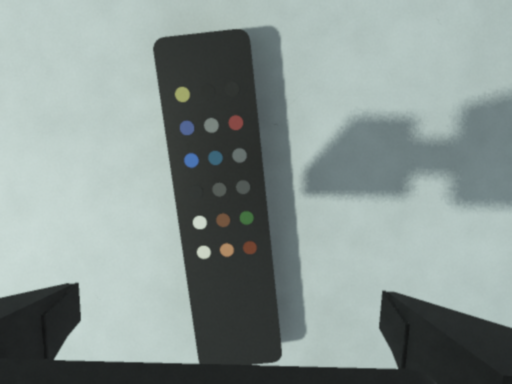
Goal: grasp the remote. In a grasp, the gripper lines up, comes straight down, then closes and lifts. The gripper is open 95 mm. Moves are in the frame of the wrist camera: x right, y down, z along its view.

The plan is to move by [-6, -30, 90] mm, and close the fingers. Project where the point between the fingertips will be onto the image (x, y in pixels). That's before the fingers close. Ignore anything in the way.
[228, 203]

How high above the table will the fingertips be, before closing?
8 mm

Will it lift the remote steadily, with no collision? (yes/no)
yes

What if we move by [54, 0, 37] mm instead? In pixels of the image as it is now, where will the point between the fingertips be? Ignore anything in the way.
[368, 280]

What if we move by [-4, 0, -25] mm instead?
[210, 331]
